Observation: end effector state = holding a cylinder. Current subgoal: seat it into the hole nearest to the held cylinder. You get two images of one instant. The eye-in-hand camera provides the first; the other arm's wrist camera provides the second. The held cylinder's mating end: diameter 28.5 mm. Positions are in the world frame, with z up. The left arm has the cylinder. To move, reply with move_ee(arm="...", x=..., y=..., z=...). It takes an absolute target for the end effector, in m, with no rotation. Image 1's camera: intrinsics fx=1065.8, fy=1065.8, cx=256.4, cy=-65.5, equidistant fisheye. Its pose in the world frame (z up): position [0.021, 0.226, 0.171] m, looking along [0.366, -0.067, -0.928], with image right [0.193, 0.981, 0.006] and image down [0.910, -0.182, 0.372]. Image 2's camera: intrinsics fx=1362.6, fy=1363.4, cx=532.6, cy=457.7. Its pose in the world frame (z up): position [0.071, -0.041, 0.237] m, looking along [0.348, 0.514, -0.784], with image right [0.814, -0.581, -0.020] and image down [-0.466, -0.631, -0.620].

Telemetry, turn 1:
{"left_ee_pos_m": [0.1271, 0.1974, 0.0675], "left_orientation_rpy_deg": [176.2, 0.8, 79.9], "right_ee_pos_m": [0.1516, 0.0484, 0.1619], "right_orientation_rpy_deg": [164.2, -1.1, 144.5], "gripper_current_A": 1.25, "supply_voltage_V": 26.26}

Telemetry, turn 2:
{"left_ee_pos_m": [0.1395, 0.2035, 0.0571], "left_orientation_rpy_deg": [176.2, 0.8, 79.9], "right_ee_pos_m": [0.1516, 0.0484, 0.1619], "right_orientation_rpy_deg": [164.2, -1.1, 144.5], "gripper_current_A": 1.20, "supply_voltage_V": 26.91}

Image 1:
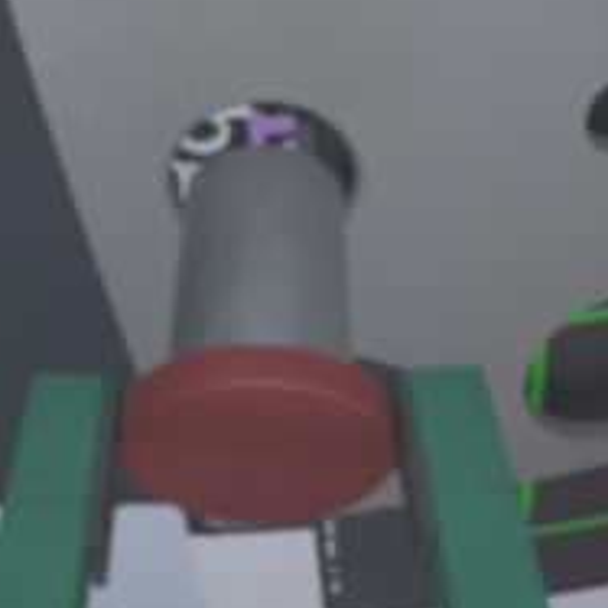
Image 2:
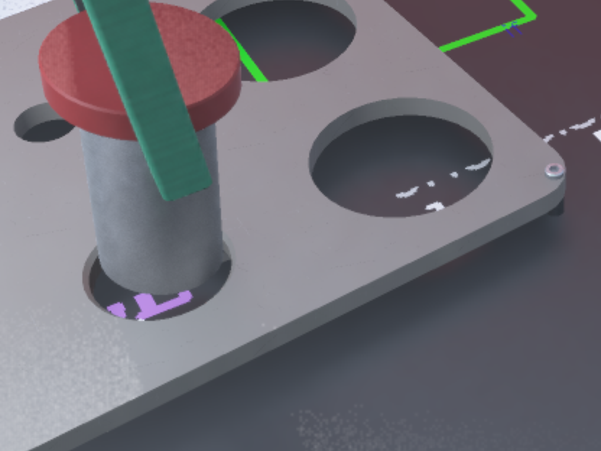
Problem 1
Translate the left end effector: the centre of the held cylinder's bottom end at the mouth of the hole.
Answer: move_ee(arm="left", x=0.1383, y=0.2037, z=0.0550)
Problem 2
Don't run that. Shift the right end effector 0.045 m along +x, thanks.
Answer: move_ee(arm="right", x=0.1966, y=0.0484, z=0.1619)
